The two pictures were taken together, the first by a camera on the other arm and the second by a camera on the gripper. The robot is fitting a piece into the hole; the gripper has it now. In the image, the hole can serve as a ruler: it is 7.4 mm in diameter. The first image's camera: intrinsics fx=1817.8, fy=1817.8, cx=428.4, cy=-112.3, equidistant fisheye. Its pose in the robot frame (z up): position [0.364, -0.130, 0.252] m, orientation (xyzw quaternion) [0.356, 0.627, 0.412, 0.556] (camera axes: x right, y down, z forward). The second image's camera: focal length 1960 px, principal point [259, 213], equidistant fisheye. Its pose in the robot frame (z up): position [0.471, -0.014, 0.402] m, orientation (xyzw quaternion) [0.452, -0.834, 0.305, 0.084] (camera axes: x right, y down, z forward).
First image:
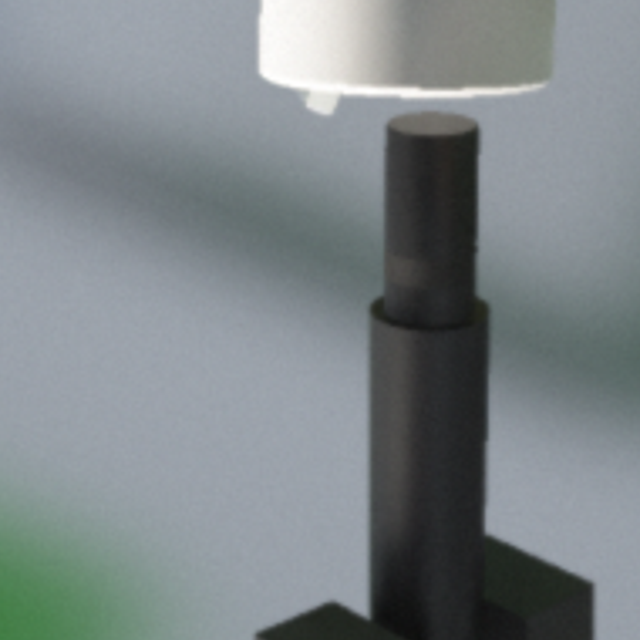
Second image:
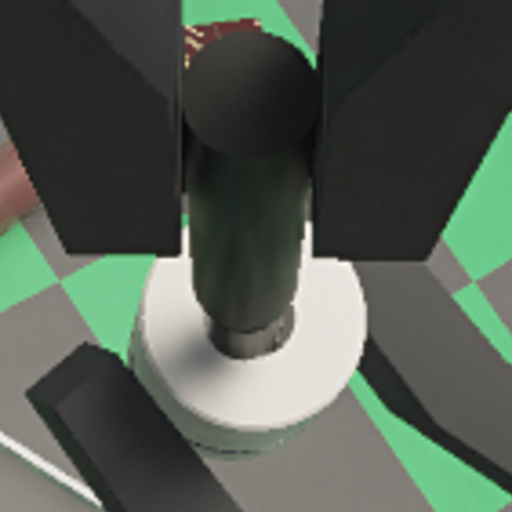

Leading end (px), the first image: [432, 123]
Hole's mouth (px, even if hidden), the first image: [406, 78]
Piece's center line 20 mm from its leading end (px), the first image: [428, 389]
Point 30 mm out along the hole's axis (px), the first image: [395, 492]
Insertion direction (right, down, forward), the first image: [0.03, -1.00, -0.01]
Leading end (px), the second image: [243, 325]
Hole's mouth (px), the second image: [253, 316]
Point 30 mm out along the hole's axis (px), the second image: [300, 237]
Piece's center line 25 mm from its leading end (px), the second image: [246, 232]
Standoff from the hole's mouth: 3.1 mm
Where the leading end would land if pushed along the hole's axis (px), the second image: [239, 331]
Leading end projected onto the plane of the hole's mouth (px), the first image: [433, 79]
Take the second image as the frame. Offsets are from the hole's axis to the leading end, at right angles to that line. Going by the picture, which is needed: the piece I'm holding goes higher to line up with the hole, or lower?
higher
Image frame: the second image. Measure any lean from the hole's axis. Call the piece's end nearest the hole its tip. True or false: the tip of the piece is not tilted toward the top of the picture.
True
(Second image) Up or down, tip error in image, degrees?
Down 4.8°
